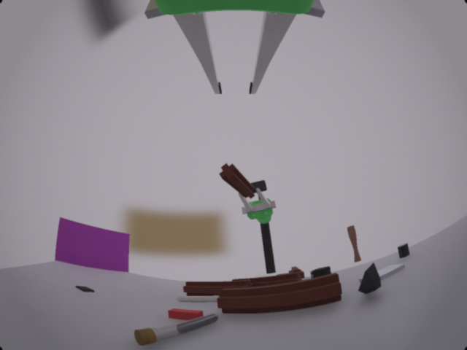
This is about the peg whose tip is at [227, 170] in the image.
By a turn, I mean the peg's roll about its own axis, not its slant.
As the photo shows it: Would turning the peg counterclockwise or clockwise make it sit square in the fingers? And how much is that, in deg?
24° clockwise
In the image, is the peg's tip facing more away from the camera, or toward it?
Toward
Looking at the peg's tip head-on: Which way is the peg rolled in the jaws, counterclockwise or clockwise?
Counterclockwise
